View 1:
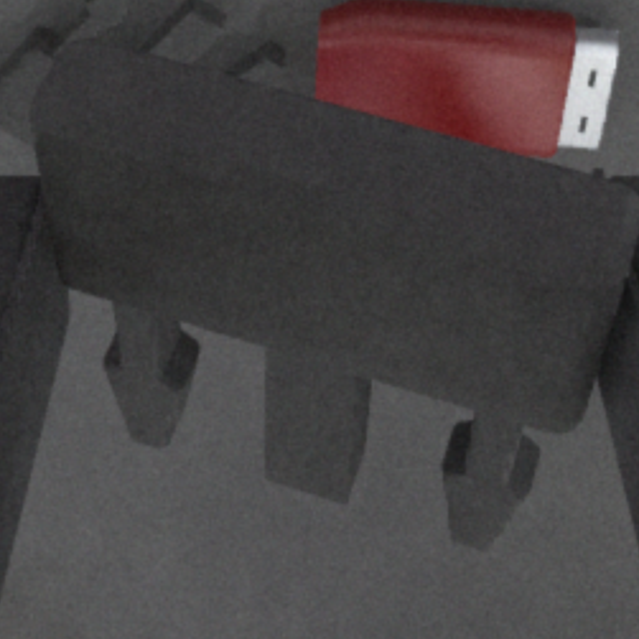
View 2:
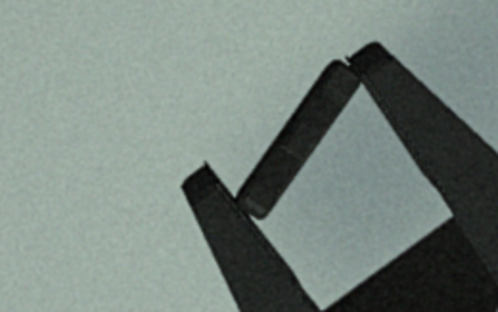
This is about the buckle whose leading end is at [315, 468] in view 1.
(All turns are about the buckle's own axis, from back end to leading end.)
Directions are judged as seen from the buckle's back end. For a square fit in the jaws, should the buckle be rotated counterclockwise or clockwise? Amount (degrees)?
counterclockwise, 18 deg

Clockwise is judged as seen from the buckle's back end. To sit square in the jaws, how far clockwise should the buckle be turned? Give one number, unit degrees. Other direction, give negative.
-18

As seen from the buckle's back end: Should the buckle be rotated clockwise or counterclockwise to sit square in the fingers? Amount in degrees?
counterclockwise, 18 deg

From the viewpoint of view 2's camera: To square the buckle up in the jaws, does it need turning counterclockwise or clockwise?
clockwise
